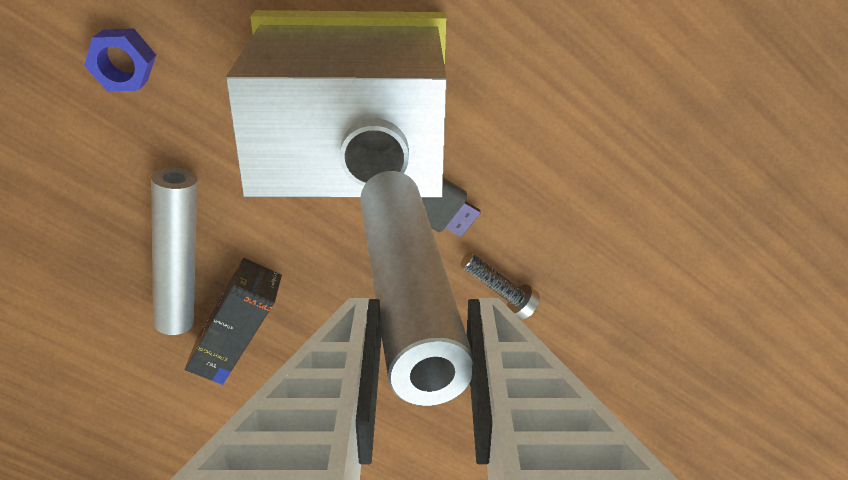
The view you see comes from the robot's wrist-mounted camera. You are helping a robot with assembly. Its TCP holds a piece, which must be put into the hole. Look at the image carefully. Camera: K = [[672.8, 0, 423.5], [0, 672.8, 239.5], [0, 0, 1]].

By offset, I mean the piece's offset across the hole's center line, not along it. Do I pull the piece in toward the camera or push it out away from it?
Pull it in toward the camera, 8 mm.
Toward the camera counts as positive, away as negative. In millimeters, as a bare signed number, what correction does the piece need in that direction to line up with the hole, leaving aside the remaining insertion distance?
8
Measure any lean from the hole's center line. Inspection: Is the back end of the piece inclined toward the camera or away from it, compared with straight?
The back end is inclined 2.6° toward the camera.
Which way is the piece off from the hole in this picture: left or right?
right
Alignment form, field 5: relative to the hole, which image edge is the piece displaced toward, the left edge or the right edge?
Right edge
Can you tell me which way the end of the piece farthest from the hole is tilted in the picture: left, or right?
Right
